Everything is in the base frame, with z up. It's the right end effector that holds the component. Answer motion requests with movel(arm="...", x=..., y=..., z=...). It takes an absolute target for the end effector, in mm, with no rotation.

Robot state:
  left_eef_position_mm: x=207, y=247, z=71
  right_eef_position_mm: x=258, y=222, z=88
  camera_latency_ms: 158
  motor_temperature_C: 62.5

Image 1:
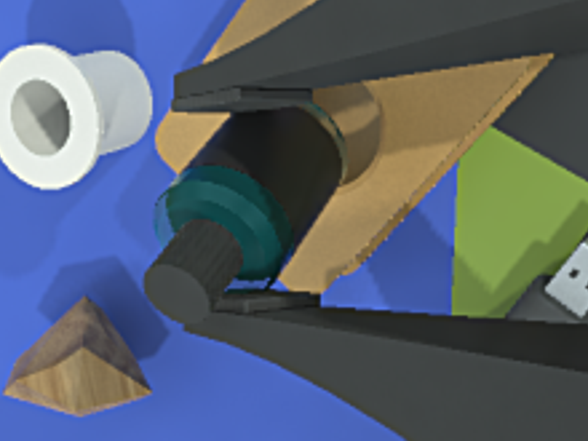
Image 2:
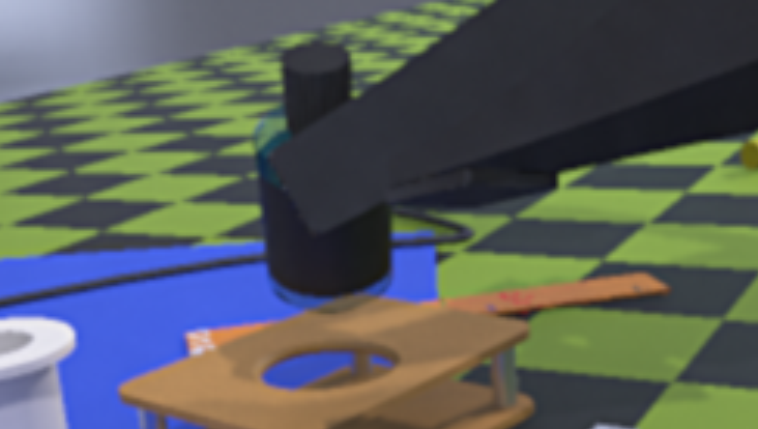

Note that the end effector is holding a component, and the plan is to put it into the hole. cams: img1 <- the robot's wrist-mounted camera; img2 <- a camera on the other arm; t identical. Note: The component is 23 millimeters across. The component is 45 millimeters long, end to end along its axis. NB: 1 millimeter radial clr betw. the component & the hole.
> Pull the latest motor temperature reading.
62.5 C
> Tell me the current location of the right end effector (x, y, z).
x=258, y=222, z=88
